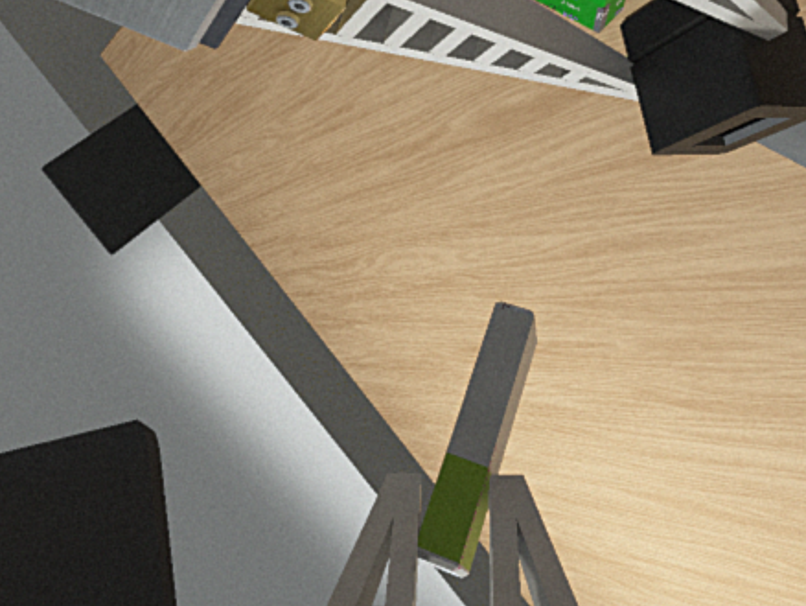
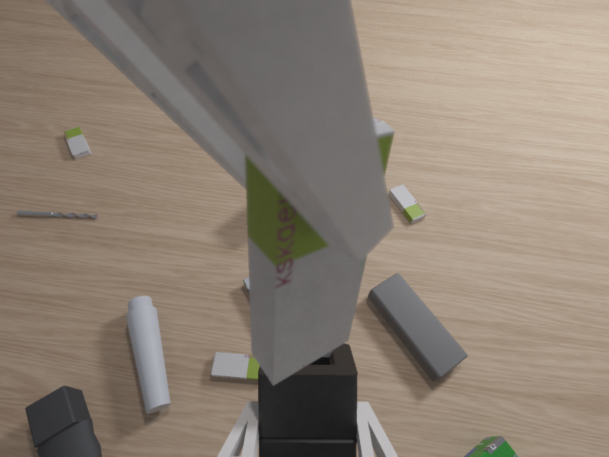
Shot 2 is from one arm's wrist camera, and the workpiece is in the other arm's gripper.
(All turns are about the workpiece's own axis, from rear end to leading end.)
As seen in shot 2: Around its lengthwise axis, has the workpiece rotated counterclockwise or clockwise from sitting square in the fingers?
counterclockwise
